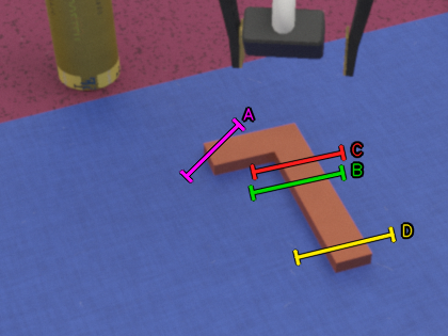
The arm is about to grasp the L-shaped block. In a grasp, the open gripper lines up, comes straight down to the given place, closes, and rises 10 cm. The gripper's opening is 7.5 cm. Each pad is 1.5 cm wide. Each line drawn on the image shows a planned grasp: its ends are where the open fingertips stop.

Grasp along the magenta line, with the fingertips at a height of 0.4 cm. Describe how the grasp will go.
It slips out as the fingers close.
